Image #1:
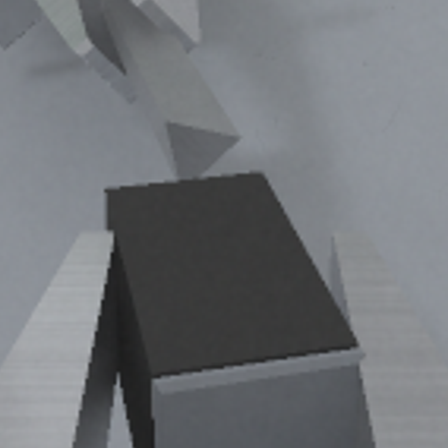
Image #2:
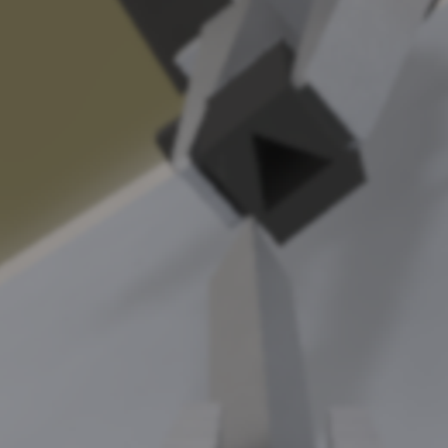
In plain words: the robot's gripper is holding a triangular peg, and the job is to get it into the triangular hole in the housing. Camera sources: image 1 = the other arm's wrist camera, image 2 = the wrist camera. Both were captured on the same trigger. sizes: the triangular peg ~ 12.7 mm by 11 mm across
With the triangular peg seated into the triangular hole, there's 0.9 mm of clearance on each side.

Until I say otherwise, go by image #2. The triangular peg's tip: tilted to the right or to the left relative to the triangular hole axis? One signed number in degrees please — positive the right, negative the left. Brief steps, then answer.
Tip at (250, 260)
30 mm back along its center line: (258, 361)
If it were straight, that would be at (249, 359)
The difference has a component of 8.1 px to the right
At about 7.91 px/mm, that's 8.1 / 7.91 = 1.0 mm
Its rear end leans asin(1.0 / 30) = 2° that way, so its tip points to the left
=> -2
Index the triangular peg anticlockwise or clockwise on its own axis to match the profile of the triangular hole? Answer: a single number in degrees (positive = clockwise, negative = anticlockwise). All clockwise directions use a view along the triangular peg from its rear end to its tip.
-41
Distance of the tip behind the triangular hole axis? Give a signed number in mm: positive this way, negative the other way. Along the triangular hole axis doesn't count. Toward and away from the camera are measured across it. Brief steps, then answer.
Image #2: tip at (250, 260), triangular hole at (283, 169)
Image #1: tip at (196, 151), triangular hole at (185, 257)
Let g be the gap along the axis, d the offset away from image #2's camera, and s the offset to the right in image #2
s ≈ -5.9 mm
In image #2 it looks 13.3 mm out along the axis: 0.34 g + 0.94 d + 0.04 s = 13.3
In image #1 it looks 14.4 mm out along the axis: 0.56 g - 0.77 d - 0.31 s = 14.4
Solving: g = 28.2 mm, d = 4.2 mm
=> 4.2
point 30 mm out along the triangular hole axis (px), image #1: (148, 153)
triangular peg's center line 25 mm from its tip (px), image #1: (165, 92)
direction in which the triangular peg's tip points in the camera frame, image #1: [0.24, 0.29, -0.93]
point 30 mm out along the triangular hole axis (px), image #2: (288, 238)
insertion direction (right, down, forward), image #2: [-0.02, -0.34, 0.94]
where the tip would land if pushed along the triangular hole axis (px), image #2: (250, 192)
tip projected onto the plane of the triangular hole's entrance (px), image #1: (240, 248)
